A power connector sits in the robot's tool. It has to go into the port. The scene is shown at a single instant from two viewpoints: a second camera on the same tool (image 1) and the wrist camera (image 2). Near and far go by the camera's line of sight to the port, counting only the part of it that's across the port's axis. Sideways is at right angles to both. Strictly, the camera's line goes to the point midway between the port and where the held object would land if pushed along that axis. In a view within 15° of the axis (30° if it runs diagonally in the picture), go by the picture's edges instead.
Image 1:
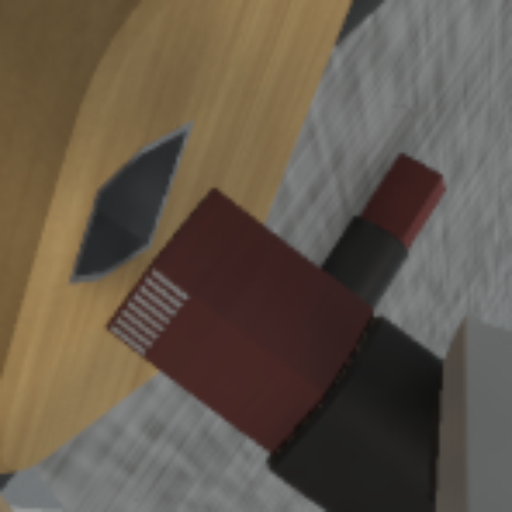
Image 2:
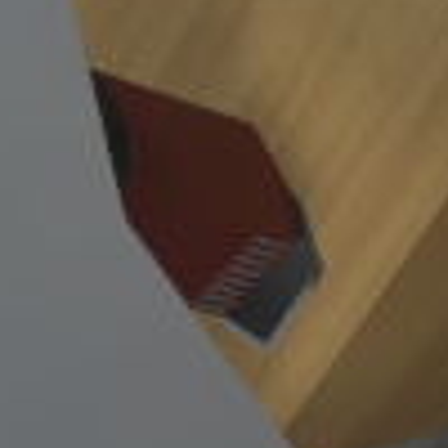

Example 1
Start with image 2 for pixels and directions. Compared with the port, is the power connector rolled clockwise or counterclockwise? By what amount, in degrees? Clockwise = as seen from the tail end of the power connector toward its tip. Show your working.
Across its tip, its midline runs from [185, 279] to [283, 174]
Matched to the port, that would run from [185, 280] to [283, 173]
So it's rolled about 1° clockwise
Answer: 1° clockwise
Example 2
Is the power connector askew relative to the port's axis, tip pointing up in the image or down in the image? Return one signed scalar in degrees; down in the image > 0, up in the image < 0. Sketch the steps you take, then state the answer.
Tip at [233, 228]
10 mm back along its center line: [138, 200]
If it were straight, that would be at [131, 241]
The difference has a component of 39.6 px up in the image
At about 13.12 px/mm, that's 39.6 / 13.12 = 3.0 mm
Its tail end leans asin(3.0 / 10) = 17° that way, so its tip points down in the image
Answer: 17
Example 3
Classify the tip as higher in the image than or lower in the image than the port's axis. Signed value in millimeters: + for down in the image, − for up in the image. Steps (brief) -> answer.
Tip at [233, 228], port at [252, 254]
Gap along the axis ≈ 3.7 mm
Pushed straight in, it lands at [269, 223]
Its miss has a component of 28.0 px up in the image
Scale that way ≈ 12.35 px/mm
Offset = 28.0 / 12.35 = 2.3 mm
Answer: -2.3
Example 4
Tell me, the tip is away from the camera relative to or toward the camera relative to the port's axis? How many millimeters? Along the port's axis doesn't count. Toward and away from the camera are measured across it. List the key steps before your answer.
Image 2: tip at [233, 228], port at [252, 254]
Image 1: tip at [154, 262], port at [128, 210]
Let g be the gap along the axis, d the offset away from image 2's camera, and s the offset downward in image 2
s ≈ -2.3 mm
In image 2 it looks 1.2 mm out along the axis: 0.75 g + 0.66 d + 0.01 s = 1.2
In image 1 it looks 2.5 mm across the axis (down is positive): -1.0 d - 0.06 s = 2.5
Solving: g = 3.7 mm, d = -2.4 mm
Answer: 2.4 mm toward
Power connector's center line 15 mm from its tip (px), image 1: [295, 370]
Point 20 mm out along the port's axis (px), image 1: [324, 337]
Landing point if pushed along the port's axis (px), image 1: [120, 239]
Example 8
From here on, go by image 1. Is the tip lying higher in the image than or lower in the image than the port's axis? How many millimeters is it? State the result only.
2.5 mm lower
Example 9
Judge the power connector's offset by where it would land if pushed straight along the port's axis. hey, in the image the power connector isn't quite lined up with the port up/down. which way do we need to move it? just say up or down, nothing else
up
